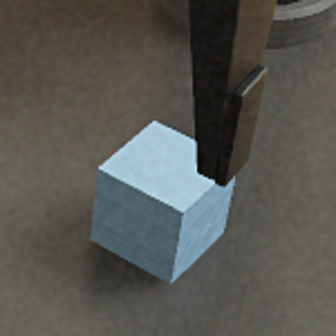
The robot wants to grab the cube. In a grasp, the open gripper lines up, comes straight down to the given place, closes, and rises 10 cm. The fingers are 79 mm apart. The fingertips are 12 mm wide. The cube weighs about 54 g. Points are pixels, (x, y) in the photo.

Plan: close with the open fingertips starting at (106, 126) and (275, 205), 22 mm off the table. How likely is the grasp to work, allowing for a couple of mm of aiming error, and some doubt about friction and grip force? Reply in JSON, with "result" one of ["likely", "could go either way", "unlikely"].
{"result": "could go either way"}
